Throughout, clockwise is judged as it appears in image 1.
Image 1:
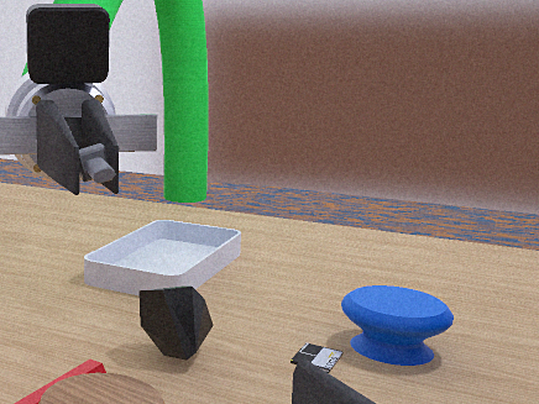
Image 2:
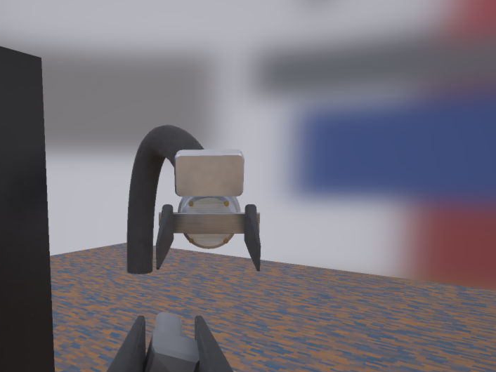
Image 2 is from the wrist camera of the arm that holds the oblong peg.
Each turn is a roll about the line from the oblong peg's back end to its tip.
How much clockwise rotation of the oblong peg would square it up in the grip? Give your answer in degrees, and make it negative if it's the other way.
+16

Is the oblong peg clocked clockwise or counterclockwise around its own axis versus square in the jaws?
Counterclockwise

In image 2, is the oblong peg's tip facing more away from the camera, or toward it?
Away
